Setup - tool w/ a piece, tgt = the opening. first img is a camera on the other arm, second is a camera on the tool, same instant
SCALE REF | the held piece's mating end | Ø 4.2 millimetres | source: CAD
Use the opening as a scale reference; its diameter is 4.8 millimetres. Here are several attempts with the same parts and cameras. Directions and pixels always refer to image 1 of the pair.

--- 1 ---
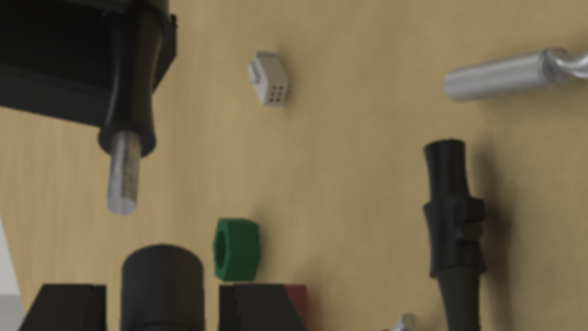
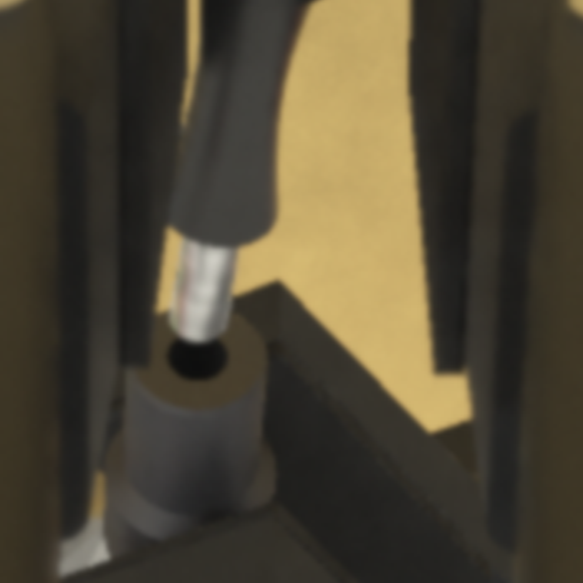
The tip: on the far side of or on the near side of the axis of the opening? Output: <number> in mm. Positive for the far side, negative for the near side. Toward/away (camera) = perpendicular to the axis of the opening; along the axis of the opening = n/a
0.3

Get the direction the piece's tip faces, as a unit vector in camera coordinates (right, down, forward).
[-0.05, 0.84, -0.54]

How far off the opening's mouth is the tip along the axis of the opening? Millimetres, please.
11.3 mm

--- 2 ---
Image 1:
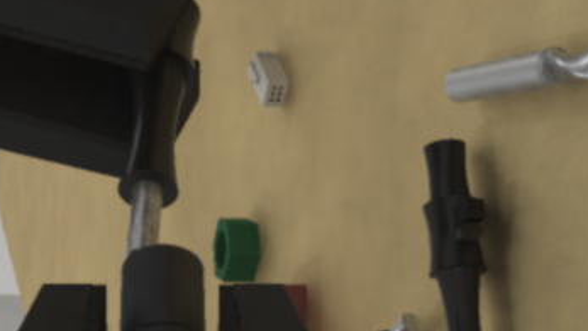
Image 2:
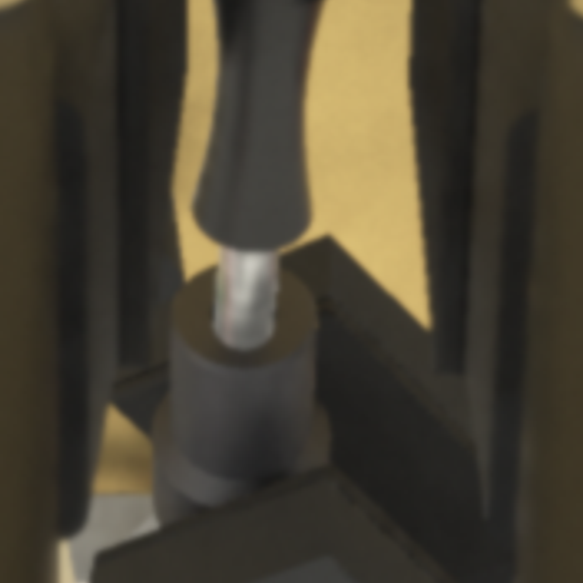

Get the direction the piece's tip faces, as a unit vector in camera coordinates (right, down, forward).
[-0.07, 0.81, -0.58]

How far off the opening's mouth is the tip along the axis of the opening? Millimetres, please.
1.9 mm
